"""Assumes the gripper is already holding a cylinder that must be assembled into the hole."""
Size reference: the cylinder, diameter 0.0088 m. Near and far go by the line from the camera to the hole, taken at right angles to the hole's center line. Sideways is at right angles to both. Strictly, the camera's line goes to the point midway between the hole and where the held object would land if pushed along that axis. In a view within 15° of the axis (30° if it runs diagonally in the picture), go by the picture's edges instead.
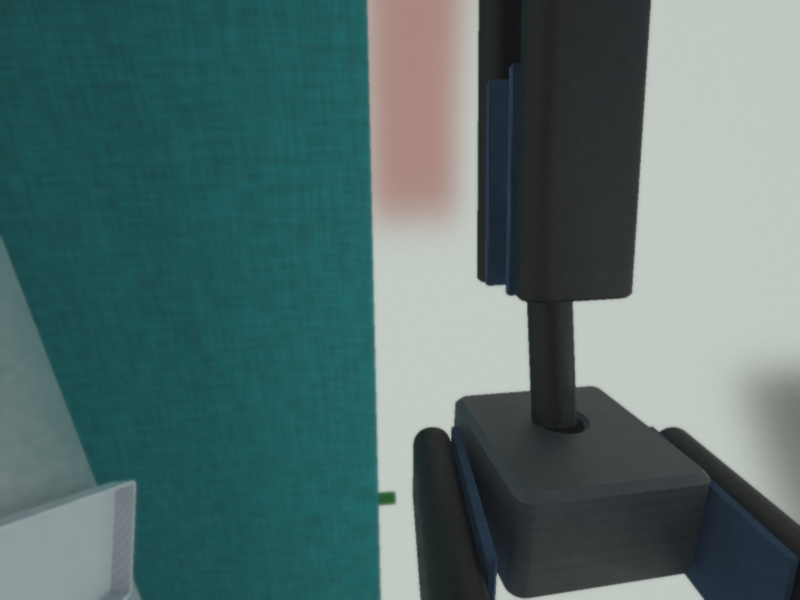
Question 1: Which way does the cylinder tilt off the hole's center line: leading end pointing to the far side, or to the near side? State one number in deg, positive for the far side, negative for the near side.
-10
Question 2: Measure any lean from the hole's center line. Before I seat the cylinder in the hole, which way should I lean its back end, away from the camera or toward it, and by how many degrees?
Toward the camera, by 10 degrees.
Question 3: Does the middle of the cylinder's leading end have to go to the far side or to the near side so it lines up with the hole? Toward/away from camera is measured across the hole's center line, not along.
far side
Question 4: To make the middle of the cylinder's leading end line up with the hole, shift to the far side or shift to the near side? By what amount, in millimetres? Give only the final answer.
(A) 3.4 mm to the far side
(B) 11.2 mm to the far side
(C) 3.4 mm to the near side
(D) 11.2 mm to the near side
A
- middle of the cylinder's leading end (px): (553, 420)
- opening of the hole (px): (560, 418)
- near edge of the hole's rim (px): (558, 430)
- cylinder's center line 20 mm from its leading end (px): (550, 322)
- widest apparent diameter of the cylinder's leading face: 45 px
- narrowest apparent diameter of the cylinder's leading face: 14 px
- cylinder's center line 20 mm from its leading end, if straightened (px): (564, 327)
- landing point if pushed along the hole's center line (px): (553, 425)
